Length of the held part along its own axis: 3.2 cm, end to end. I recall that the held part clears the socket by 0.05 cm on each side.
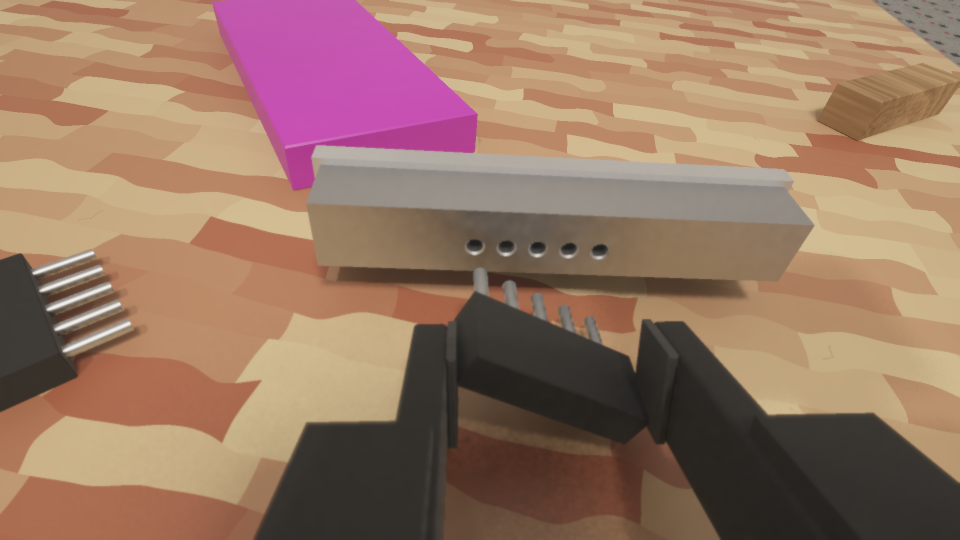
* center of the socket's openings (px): (537, 249)
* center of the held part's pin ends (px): (536, 297)
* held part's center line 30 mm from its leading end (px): (556, 395)
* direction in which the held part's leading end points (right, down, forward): [-0.04, -0.60, 0.80]
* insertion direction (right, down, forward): [-0.03, -0.68, 0.73]
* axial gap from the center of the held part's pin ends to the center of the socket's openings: 11 mm
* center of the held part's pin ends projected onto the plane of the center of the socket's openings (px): (532, 265)
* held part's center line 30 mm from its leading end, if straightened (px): (553, 405)

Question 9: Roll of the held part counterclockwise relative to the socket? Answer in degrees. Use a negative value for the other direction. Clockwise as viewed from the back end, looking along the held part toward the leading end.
-26.0

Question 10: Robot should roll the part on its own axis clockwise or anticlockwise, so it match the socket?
anticlockwise

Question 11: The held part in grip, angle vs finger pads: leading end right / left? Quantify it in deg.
left, 0.5°

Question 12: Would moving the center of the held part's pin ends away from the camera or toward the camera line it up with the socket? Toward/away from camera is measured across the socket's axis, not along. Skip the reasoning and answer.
toward

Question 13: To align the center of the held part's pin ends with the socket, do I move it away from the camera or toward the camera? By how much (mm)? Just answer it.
toward, 5 mm

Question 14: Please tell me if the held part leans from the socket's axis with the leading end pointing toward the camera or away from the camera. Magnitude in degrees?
away, 6.2°

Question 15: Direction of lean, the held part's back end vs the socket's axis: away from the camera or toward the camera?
toward

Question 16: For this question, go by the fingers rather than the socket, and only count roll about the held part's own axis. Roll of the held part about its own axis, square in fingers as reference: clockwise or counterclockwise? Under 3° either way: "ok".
clockwise

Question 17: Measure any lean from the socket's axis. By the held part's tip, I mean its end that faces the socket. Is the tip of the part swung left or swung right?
It's swung left.

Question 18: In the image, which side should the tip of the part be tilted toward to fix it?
Right
